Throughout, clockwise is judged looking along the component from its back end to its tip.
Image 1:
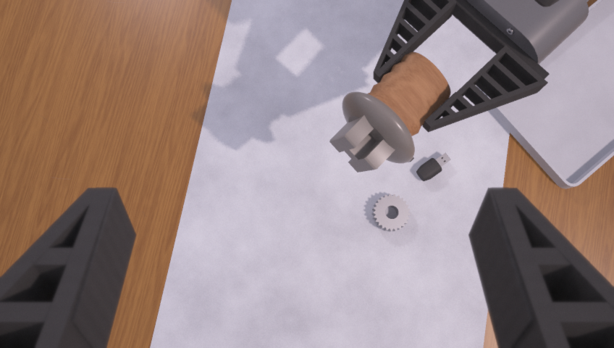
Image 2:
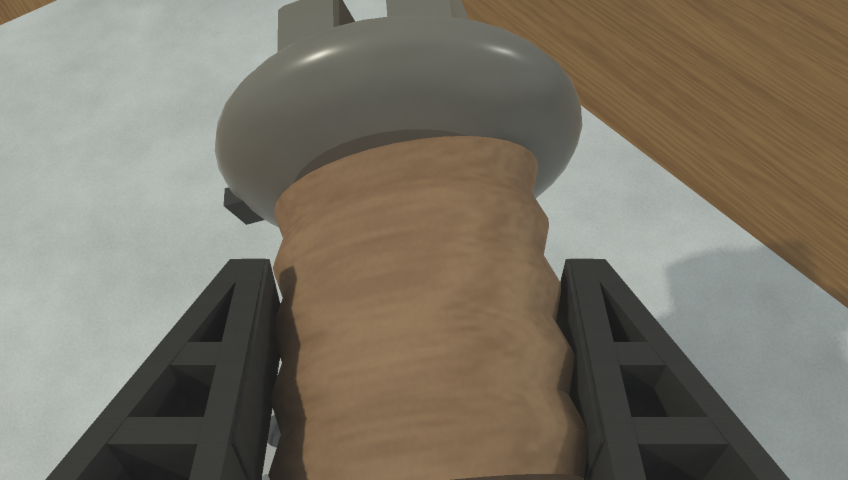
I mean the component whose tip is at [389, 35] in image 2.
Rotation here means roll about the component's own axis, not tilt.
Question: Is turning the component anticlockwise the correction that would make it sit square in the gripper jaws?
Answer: No
